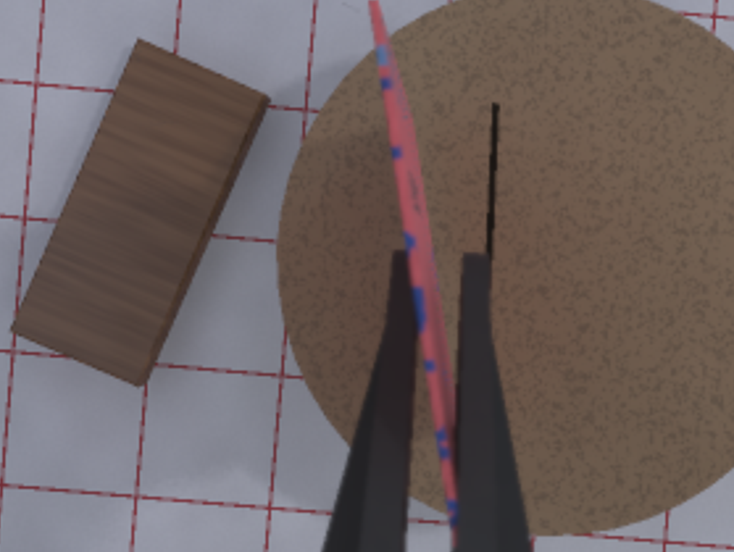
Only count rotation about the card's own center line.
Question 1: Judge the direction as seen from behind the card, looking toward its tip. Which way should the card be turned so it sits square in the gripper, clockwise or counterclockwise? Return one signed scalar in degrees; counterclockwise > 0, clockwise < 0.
-11.3
